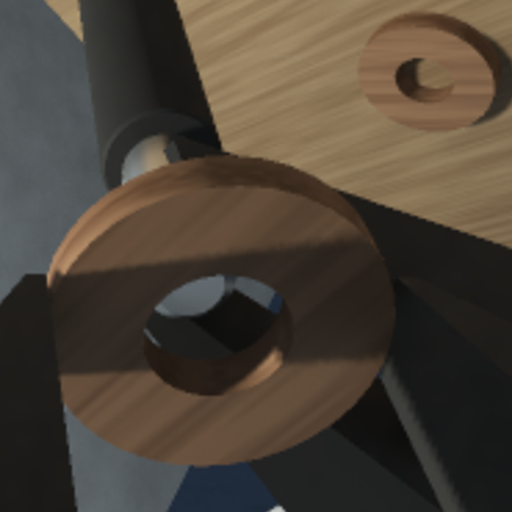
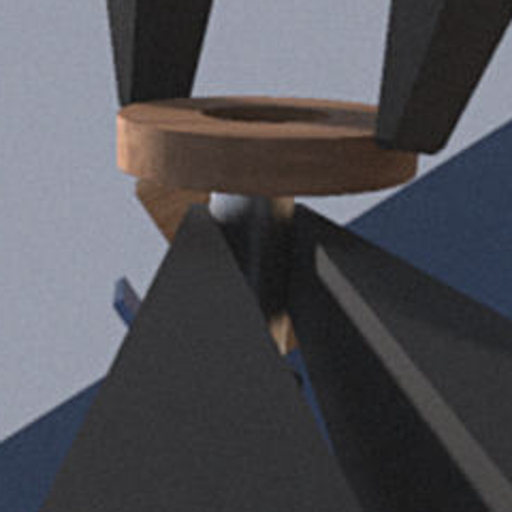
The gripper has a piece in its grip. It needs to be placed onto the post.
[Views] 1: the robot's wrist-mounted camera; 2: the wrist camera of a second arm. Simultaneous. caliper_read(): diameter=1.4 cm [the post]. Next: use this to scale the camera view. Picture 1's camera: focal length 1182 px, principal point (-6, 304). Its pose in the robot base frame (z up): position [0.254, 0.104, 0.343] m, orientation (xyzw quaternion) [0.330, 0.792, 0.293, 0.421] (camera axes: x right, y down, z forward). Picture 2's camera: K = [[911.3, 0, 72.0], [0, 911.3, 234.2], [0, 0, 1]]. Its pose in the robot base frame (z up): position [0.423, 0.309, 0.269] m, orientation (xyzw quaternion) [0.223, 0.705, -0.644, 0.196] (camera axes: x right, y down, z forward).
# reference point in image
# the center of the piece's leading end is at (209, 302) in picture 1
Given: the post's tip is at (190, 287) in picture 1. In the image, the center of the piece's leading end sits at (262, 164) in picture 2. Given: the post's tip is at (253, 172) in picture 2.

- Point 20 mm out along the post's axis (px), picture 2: (259, 52)

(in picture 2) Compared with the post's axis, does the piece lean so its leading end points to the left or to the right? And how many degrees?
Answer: 0°
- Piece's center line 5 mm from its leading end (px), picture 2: (263, 135)
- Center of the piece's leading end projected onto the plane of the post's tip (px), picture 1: (207, 295)
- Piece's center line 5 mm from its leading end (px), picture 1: (214, 323)
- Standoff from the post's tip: 2 mm

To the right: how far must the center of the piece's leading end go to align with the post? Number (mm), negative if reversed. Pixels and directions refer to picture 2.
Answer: -1

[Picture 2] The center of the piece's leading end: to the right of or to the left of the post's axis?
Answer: Right
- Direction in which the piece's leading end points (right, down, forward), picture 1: [0.01, -0.58, 0.82]
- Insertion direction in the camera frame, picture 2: [0.01, 0.96, 0.27]
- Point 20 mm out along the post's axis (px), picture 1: (209, 373)
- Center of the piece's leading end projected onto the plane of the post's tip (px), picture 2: (261, 175)

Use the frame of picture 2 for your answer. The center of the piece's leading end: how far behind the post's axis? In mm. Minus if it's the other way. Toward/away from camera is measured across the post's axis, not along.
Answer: -3

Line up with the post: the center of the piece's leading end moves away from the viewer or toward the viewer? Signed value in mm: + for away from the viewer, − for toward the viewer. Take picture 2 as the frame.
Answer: 3

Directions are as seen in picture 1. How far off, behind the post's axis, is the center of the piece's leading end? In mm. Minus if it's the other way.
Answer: 2

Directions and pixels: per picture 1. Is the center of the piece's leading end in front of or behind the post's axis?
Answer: Behind
